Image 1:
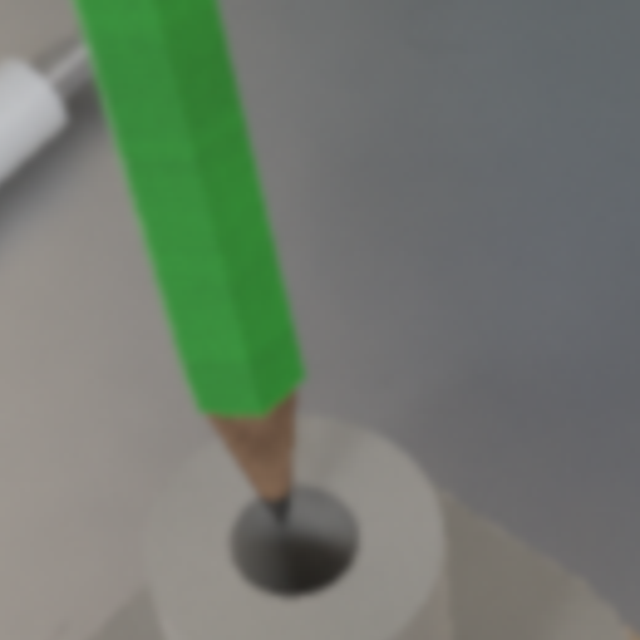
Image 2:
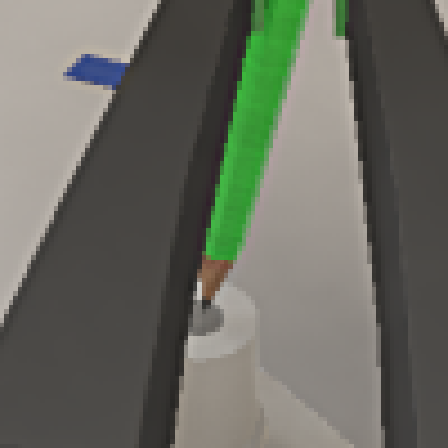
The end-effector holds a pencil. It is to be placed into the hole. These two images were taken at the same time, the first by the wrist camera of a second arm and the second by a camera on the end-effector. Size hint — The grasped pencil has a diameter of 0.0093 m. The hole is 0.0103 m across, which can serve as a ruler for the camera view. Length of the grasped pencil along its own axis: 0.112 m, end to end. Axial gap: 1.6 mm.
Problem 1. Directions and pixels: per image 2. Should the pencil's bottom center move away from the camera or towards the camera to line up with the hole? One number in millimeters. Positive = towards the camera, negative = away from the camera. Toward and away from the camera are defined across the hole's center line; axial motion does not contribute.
0.6

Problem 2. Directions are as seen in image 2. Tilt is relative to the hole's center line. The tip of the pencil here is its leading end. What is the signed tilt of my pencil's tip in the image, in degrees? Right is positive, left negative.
-12°

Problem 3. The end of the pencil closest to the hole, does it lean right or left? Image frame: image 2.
It leans left.

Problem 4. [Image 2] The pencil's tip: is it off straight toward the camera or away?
Toward, by 2°.
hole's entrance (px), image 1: [294, 540]
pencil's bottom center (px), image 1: [282, 520]
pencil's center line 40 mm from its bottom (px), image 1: [174, 113]
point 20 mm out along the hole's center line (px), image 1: [269, 398]
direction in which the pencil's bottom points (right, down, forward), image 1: [0.05, 0.67, 0.74]
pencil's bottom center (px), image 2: [204, 309]
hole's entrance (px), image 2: [198, 317]
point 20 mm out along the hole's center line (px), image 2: [197, 240]
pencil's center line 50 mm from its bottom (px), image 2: [259, 95]
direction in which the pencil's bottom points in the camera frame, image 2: [-0.24, 0.90, 0.37]
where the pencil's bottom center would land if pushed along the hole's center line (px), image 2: [204, 315]
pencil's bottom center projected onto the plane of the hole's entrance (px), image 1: [284, 531]
